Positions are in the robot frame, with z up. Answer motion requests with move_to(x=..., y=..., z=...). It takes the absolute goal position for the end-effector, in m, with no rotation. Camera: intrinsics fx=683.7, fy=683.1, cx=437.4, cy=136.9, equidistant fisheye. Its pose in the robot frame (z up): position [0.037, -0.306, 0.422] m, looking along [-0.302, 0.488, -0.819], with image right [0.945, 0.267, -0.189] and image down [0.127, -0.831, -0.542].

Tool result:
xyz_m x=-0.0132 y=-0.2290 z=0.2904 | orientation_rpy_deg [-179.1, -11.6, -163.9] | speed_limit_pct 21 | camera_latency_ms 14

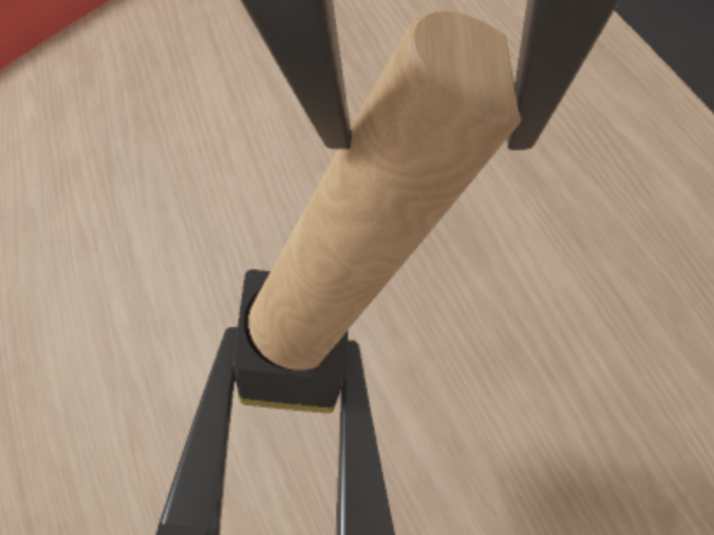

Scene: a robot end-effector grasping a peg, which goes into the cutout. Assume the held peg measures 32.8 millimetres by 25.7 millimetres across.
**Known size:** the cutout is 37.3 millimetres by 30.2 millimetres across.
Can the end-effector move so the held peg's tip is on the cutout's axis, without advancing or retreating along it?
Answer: move_to(x=-0.0150, y=-0.2233, z=0.2899)
